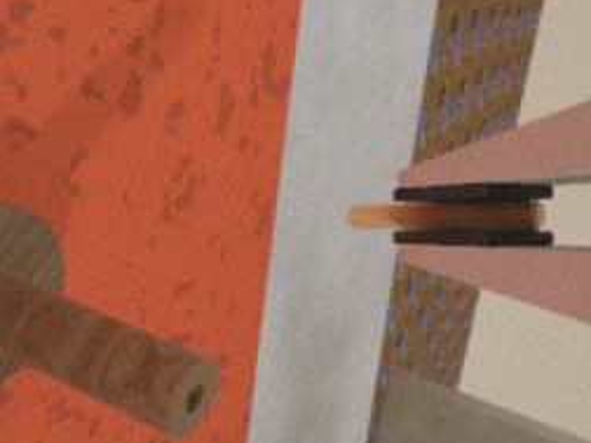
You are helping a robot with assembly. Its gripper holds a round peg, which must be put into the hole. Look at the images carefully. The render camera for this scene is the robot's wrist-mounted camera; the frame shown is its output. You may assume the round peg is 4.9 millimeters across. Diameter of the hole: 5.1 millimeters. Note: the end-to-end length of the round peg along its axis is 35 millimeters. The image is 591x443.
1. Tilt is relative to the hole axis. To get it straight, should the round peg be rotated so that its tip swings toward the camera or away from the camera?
Toward the camera
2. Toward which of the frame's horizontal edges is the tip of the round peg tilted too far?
Toward the bottom edge
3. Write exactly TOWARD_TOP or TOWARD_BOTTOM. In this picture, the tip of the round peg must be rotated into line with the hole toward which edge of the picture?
TOWARD_TOP
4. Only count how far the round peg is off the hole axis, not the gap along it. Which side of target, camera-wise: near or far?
Far.
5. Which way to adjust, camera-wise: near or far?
Near.
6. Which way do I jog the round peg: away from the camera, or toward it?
toward
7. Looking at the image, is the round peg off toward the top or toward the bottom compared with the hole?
It's off toward the top of the image.
